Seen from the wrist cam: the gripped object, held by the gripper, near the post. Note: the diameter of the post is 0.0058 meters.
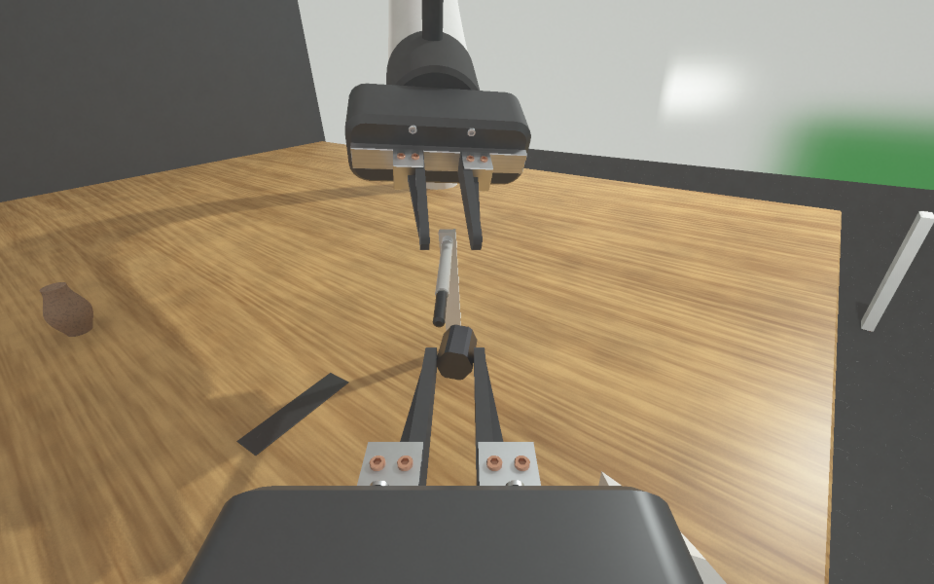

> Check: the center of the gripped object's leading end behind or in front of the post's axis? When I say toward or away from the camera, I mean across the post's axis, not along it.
behind
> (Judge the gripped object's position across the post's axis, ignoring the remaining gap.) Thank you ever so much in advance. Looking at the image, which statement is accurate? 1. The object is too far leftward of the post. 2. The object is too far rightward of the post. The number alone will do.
2
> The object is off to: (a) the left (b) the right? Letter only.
b
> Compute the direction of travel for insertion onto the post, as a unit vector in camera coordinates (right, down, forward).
[0.00, -0.50, 0.87]
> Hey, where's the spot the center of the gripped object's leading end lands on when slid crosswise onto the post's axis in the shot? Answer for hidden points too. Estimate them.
(438,328)
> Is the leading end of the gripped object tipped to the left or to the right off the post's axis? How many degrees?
7° right
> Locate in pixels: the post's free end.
(438,323)
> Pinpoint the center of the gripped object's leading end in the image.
(460,337)
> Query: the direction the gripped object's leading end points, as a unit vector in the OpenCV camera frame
[0.12, -0.51, 0.85]
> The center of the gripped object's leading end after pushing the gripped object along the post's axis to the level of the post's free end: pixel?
(460,333)
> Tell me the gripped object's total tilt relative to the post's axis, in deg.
7
